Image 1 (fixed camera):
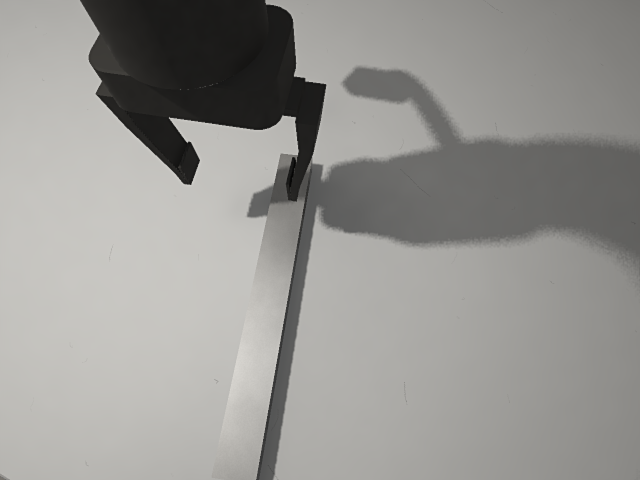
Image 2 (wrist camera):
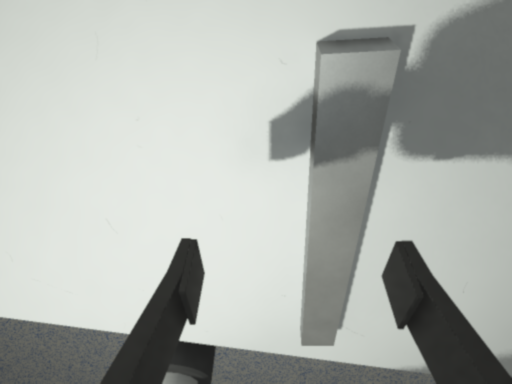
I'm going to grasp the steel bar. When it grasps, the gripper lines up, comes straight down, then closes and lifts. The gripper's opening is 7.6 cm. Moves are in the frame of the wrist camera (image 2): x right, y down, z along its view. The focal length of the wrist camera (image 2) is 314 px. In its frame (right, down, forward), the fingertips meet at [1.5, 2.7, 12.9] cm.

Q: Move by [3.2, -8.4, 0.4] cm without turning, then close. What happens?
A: It swings in the fingers, since they grip too far from its center of mass.
